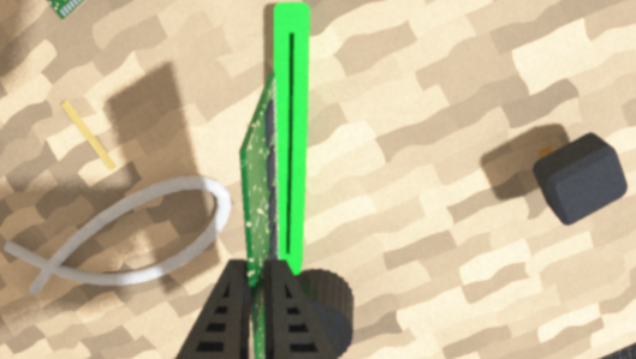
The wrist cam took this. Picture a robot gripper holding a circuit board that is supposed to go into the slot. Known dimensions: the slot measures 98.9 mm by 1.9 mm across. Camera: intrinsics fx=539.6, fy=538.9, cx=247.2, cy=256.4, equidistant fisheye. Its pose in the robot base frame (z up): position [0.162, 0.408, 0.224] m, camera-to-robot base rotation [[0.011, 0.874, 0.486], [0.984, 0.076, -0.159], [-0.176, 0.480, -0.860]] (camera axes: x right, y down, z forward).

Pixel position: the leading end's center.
(276, 211)

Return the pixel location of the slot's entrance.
(289, 151)

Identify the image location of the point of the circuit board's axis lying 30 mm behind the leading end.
(259, 278)

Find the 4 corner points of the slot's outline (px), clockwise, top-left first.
(288, 38), (293, 38), (289, 250), (285, 250)

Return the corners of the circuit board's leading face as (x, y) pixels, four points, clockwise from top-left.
(269, 80), (275, 80), (280, 305), (276, 304)

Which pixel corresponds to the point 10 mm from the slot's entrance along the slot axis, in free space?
(287, 158)

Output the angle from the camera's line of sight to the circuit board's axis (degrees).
41 degrees

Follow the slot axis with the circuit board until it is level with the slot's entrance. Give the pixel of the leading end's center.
(293, 156)

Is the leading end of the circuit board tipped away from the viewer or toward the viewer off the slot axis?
toward

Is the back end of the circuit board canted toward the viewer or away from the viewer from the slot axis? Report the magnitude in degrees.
away, 16 degrees

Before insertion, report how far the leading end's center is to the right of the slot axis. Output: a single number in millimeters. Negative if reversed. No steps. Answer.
2

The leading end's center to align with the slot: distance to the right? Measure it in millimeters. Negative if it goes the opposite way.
-2

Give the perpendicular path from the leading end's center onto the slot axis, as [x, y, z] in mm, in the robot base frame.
[-2.3, -1.7, 0.0]

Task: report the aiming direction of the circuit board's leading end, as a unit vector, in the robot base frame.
[-0.27, 0.03, -0.96]

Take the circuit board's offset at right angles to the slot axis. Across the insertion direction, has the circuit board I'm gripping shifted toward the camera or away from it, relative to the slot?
It has shifted away from the camera.

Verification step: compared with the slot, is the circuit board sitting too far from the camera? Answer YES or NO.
YES

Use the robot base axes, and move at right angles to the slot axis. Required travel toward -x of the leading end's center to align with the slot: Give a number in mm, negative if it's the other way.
2

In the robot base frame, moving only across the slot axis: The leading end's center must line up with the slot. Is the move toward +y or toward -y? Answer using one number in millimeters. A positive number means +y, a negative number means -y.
-2

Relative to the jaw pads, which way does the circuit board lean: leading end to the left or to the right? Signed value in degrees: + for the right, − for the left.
10

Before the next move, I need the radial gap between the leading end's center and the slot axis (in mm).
3 mm
